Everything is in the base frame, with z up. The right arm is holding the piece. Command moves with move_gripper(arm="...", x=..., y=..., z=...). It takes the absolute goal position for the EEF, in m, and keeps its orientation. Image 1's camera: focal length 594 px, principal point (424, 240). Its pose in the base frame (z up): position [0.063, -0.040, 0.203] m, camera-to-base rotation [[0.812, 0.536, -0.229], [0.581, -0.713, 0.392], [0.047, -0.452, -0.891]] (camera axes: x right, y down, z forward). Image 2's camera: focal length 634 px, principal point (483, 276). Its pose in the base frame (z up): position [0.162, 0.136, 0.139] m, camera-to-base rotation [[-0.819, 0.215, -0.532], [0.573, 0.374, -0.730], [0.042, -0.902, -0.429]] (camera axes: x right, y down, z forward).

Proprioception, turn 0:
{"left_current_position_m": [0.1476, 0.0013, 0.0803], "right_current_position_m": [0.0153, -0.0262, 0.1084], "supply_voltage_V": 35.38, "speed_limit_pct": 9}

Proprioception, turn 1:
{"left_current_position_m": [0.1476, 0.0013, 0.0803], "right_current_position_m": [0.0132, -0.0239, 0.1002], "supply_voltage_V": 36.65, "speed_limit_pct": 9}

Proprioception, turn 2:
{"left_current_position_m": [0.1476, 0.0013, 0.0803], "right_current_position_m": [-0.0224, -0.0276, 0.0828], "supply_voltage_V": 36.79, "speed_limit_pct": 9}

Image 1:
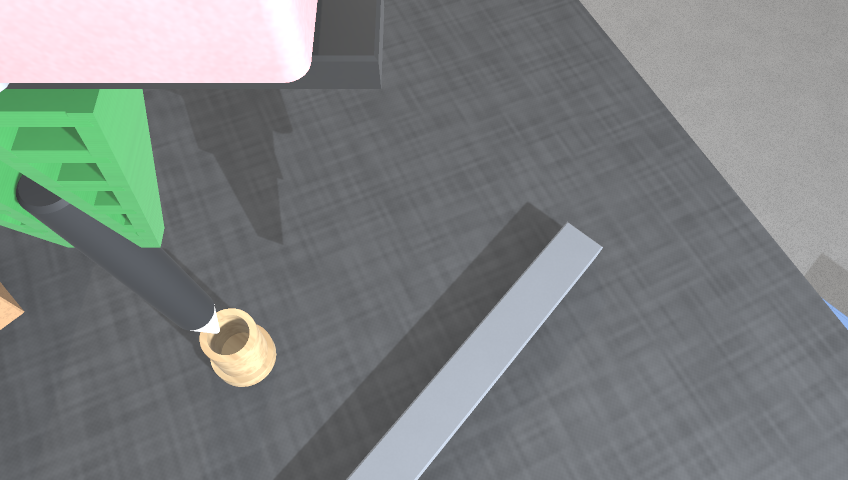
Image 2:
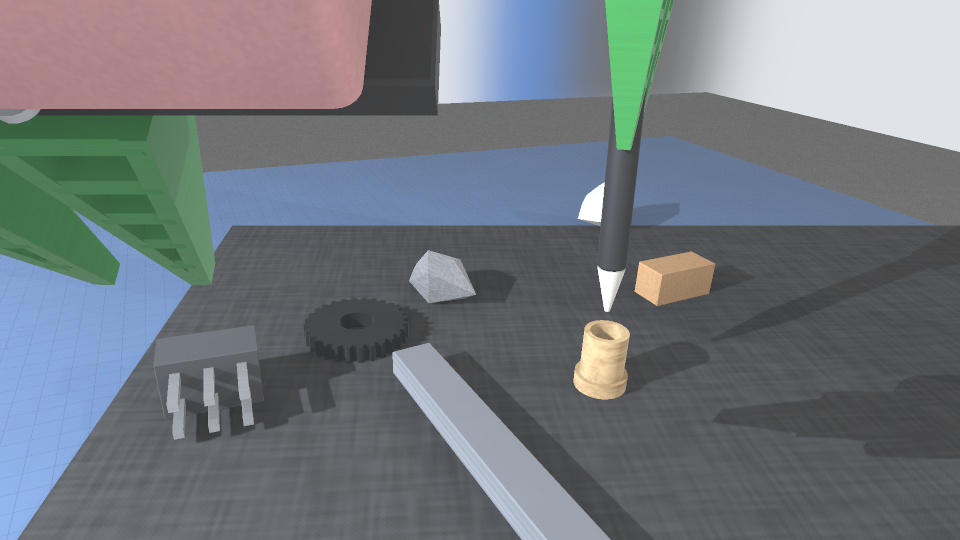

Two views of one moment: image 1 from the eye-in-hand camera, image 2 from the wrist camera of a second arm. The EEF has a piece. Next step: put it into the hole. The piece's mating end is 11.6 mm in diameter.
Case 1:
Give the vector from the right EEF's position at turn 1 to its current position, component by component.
[-0.0356, -0.0037, -0.0174]
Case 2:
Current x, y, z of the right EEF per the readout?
[-0.0224, -0.0276, 0.0828]
